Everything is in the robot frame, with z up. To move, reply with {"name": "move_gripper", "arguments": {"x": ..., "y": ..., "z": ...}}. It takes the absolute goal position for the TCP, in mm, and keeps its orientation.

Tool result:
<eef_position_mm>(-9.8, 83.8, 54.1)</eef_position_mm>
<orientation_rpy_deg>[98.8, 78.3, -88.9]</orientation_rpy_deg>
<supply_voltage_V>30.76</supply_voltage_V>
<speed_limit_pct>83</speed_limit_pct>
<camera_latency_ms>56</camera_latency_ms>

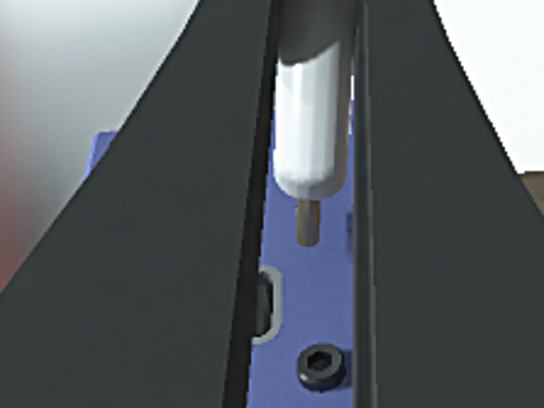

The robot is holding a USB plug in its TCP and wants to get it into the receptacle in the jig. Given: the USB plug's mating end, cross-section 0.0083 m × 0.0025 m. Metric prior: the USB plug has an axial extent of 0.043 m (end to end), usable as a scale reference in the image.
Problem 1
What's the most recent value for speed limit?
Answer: 83%
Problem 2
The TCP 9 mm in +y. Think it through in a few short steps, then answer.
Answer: Now at (-9.8, 83.8, 54.1)
Move by (0.0, 9.0, 0.0)
x: -9.8 + 0.0 = -9.8
y: 83.8 + 9.0 = 92.8
z: 54.1 + 0.0 = 54.1
Answer: {"name": "move_gripper", "arguments": {"x": -9.8, "y": 92.8, "z": 54.1}}
